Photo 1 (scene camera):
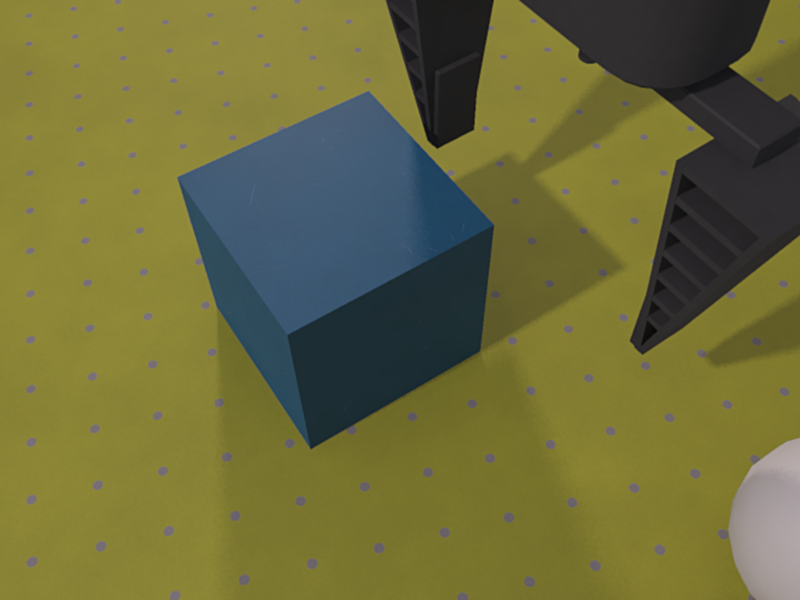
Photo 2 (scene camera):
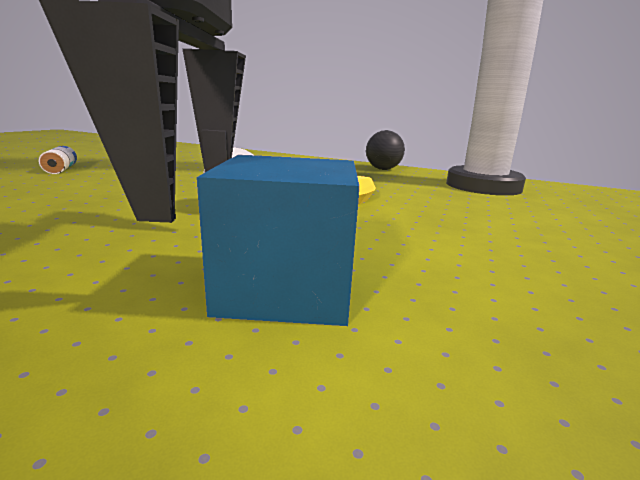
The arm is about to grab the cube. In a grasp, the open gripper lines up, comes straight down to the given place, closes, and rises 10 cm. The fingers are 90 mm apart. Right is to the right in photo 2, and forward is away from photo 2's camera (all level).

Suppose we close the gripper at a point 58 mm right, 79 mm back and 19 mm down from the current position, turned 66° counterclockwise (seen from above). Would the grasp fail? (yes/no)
yes

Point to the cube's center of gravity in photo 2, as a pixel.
(287, 231)
